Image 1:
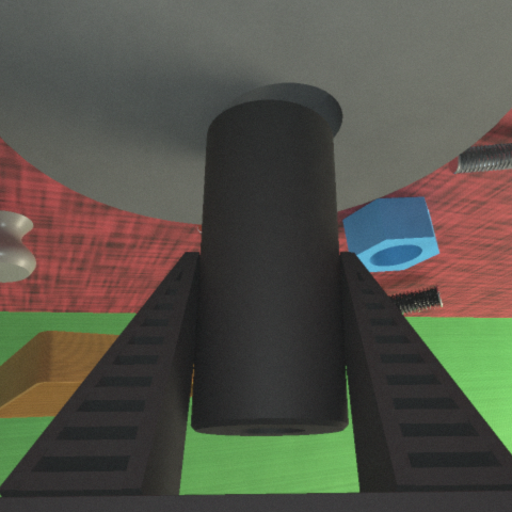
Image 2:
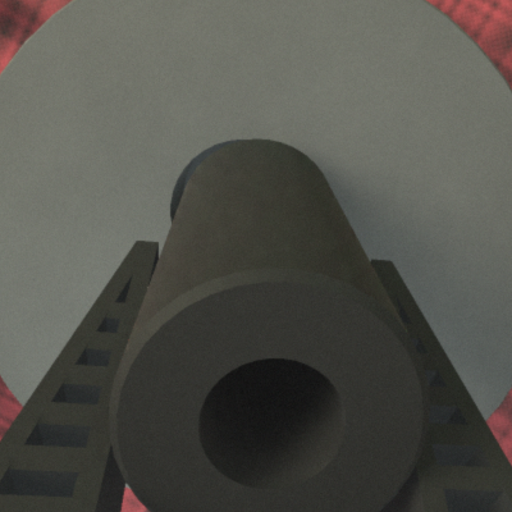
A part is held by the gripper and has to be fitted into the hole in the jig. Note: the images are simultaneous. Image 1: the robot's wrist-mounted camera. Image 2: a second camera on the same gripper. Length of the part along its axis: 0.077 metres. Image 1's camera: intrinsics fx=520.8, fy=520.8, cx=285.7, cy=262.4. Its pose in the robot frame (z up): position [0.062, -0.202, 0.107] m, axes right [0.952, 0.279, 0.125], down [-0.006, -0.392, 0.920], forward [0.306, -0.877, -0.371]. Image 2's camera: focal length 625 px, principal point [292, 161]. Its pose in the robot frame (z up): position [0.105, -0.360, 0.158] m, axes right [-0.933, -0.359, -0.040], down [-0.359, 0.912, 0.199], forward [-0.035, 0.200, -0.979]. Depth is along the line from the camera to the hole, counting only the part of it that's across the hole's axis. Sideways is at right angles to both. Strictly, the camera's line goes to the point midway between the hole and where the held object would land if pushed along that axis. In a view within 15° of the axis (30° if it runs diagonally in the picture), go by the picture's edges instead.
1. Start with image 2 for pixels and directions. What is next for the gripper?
Tilt the part's back end 6° left, pivoting on its tip. Move the part 2.7 mm left and 2.0 mm away from the camera. Then guide it straight in.
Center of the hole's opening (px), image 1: [279, 127]
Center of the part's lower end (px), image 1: [270, 141]
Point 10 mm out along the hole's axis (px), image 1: [284, 157]
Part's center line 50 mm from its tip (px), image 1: [270, 313]
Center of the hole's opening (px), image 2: [245, 214]
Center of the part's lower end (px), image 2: [258, 214]
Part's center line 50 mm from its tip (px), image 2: [264, 312]
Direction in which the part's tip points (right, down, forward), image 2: [-0.07, -0.21, 0.97]
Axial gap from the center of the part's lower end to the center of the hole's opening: 3.6 mm
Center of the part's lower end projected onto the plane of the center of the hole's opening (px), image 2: [259, 210]
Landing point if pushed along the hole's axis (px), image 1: [268, 131]
